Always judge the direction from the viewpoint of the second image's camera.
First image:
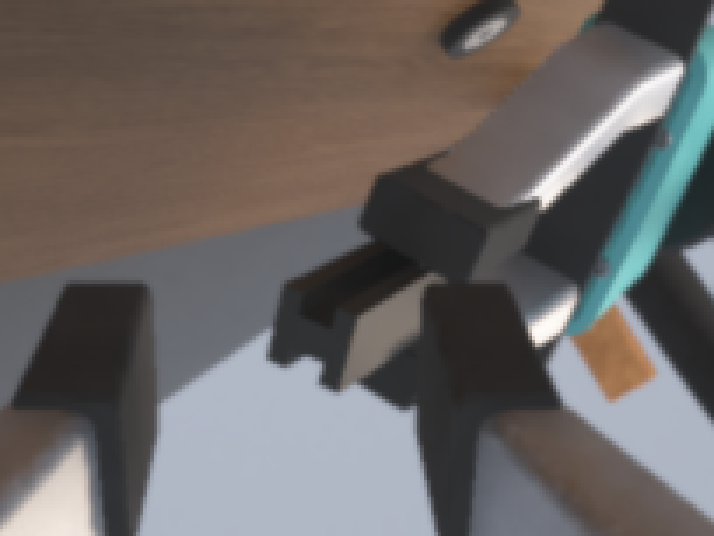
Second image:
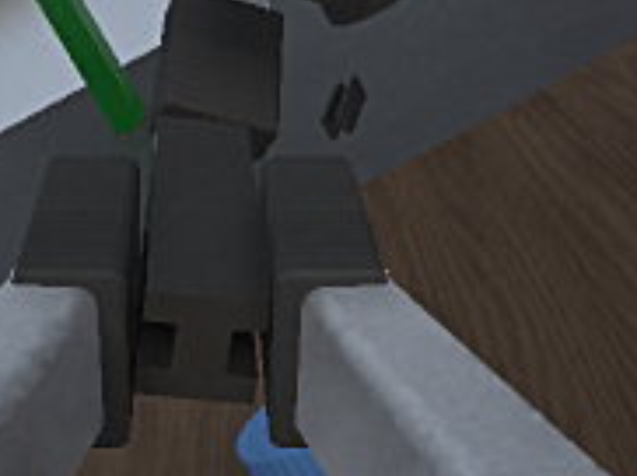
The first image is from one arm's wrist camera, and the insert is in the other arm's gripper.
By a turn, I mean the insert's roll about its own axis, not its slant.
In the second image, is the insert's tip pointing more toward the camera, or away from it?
Away
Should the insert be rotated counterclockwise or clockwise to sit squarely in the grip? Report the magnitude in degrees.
Counterclockwise, 8 deg
